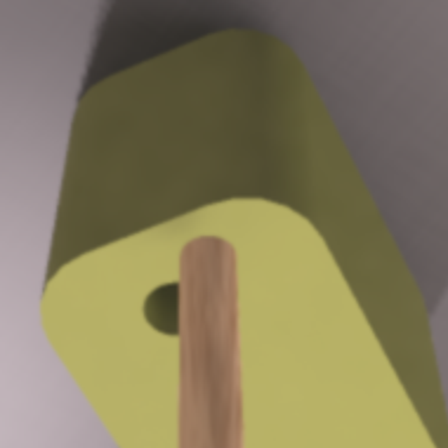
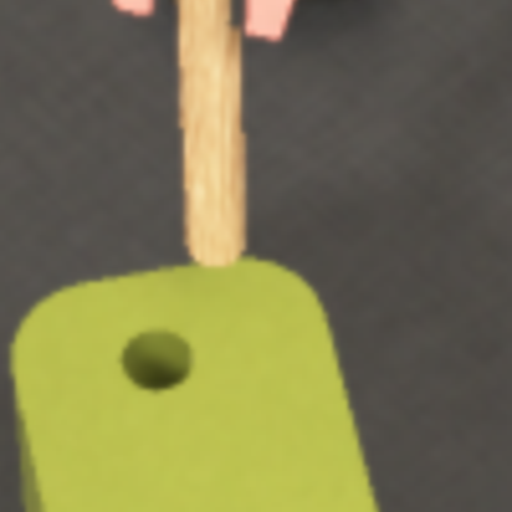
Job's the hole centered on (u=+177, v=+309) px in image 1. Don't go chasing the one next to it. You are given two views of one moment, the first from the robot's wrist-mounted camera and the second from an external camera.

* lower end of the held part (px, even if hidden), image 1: (208, 254)
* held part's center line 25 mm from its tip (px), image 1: (210, 416)
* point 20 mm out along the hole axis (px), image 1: (172, 419)
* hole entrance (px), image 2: (157, 360)
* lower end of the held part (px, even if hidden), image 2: (216, 244)
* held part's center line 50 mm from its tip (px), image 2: (209, 34)
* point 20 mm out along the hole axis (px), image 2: (154, 269)
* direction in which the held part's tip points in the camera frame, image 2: [0.03, 0.47, 0.88]
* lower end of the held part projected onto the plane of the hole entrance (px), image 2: (216, 275)
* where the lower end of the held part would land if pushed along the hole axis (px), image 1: (208, 221)

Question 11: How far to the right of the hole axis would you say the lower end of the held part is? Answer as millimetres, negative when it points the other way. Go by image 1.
+4

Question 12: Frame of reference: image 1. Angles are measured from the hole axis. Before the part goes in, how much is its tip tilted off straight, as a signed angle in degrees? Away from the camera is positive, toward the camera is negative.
-5°

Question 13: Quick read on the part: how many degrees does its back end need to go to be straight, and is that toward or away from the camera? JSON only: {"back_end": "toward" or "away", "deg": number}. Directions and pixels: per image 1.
{"back_end": "toward", "deg": 5}

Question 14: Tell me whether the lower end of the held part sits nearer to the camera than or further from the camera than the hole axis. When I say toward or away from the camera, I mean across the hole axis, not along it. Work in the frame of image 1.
nearer
